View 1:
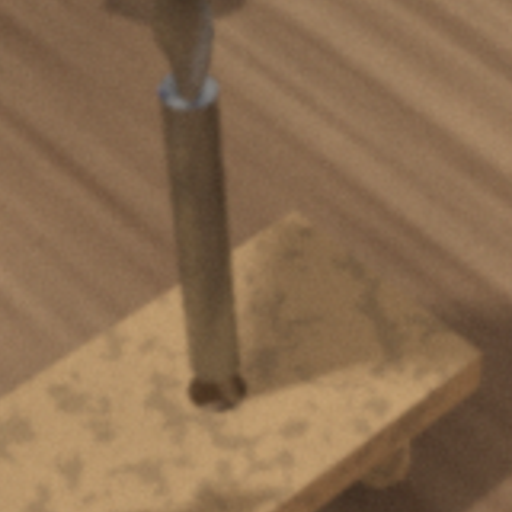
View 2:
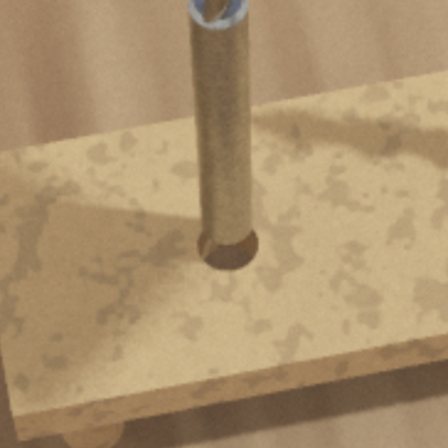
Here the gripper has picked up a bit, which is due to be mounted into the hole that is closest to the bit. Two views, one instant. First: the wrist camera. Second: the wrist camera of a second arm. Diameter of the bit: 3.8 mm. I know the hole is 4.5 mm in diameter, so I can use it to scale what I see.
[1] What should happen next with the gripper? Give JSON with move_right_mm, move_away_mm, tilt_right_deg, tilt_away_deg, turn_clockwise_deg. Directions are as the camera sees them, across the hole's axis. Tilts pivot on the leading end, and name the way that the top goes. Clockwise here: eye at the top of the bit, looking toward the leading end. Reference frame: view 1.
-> {"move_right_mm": 0.0, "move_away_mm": 0.0, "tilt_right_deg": 0, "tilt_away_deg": 0, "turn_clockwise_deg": 0}

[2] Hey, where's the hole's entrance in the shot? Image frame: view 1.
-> (217, 390)

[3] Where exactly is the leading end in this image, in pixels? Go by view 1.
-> (214, 366)

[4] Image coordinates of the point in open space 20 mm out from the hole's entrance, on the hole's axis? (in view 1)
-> (199, 195)

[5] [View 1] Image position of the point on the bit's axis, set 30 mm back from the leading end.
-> (183, 36)

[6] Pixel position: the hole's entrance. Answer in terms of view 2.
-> (227, 244)

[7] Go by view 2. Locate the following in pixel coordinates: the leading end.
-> (227, 224)

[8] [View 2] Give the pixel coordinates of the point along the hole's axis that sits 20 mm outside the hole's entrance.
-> (220, 86)

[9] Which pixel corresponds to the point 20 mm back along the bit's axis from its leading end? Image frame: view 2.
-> (220, 62)

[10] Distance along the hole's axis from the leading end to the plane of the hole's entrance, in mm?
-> 2.8 mm

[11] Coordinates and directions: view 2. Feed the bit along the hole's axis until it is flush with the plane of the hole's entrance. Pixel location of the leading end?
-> (227, 244)

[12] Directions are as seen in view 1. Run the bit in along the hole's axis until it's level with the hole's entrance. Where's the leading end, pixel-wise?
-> (217, 390)
